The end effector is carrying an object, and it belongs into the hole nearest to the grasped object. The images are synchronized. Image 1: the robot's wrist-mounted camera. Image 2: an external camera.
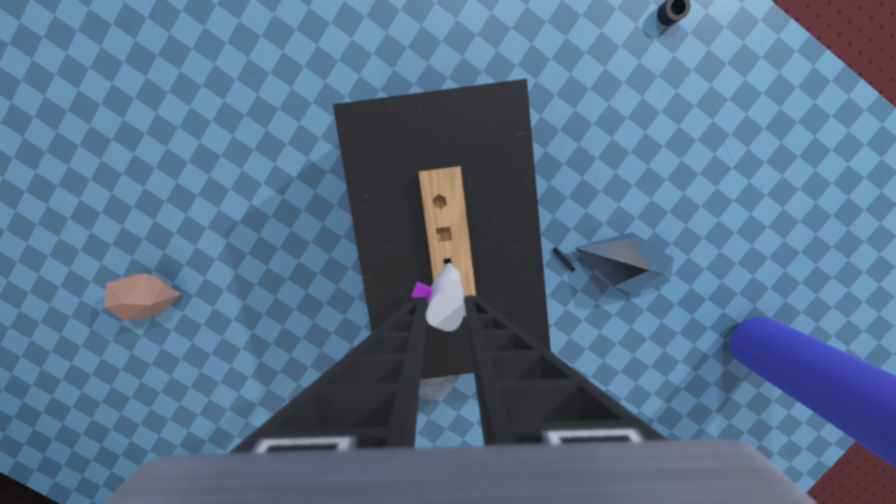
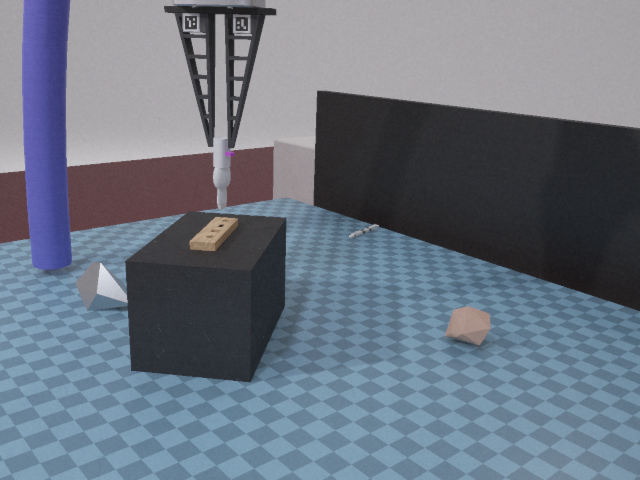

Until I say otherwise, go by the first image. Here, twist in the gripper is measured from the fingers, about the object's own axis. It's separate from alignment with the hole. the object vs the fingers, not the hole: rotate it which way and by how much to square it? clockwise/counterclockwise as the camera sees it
counterclockwise, 24°
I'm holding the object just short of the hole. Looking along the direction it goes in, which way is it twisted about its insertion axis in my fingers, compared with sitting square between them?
Clockwise
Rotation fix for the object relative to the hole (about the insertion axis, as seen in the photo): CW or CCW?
CCW
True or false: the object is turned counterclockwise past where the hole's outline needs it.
False
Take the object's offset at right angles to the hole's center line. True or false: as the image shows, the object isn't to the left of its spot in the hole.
False
